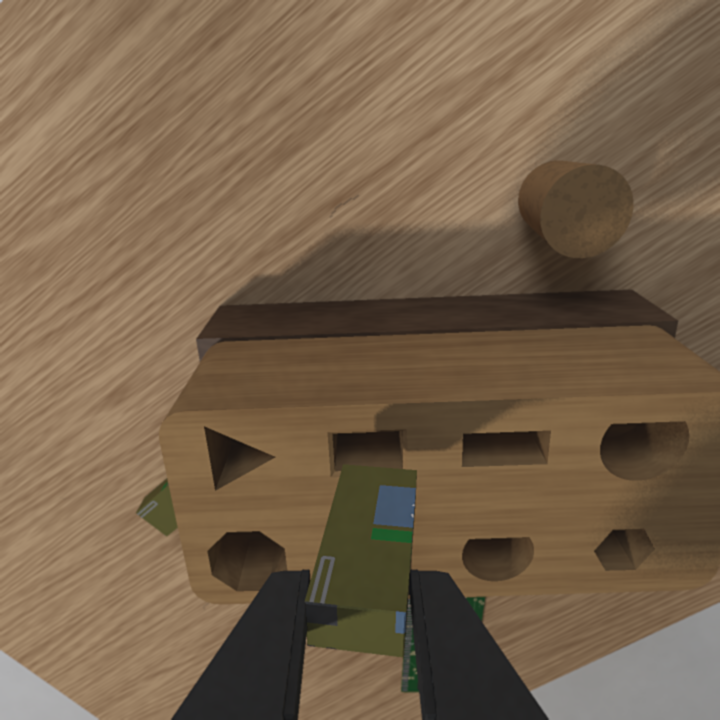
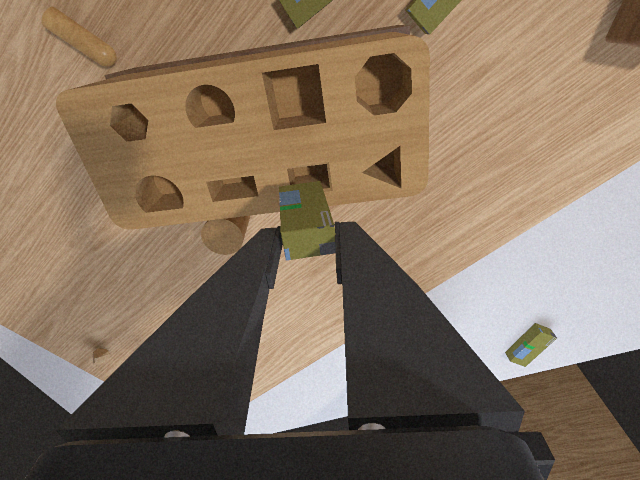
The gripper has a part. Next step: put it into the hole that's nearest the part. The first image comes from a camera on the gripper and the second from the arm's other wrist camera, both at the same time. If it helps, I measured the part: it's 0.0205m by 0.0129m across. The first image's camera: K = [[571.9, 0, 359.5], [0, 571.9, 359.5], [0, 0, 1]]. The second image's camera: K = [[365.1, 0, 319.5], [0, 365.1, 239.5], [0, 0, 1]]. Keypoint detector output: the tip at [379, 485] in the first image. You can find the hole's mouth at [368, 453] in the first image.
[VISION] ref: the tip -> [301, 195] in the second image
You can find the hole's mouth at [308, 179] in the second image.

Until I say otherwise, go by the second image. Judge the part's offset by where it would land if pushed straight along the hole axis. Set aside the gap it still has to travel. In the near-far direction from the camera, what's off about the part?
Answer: It's too far from the camera.
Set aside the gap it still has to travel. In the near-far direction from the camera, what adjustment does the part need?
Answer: Move it nearer the camera.
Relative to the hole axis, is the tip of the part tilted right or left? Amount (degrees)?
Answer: left, 7.3 degrees
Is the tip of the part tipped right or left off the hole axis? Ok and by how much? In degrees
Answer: left, 7.3 degrees
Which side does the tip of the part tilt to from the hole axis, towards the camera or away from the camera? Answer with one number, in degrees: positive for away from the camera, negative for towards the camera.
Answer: 2.9
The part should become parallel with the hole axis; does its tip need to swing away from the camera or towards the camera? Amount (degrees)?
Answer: towards, 2.9 degrees
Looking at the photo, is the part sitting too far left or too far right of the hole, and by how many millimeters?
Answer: Too far left, 2.6 mm
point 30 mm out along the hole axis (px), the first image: [369, 517]
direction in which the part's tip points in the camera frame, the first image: [0.14, -0.42, 0.90]
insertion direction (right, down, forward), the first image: [0.00, -0.40, 0.91]
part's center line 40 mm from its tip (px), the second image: [307, 233]
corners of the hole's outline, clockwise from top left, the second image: [286, 169], [326, 164], [330, 188], [291, 193]
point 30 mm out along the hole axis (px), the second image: [305, 203]
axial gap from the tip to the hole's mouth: 17.8 mm
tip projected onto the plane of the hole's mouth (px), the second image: [303, 181]
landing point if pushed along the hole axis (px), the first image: [377, 450]
